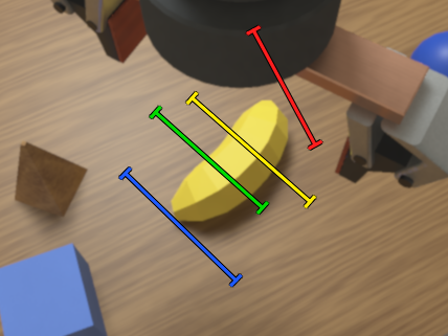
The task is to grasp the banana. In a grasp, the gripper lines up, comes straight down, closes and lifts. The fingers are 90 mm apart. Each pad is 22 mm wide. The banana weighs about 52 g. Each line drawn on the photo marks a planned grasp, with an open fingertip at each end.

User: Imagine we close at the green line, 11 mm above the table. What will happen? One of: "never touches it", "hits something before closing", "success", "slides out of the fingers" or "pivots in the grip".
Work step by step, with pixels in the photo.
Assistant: Open fingertips: (155, 112) and (262, 207)
Way in: clear.
The fingers overlap it by 19 mm from their tips.
Width at the pads: 37 mm
Once gripped, the pads press on it head-on.
Weight: about 52 g
Center of mass: (238, 160), 10 mm horizontally from the middle of where it's gripped
The pads can hold that.
Answer: success
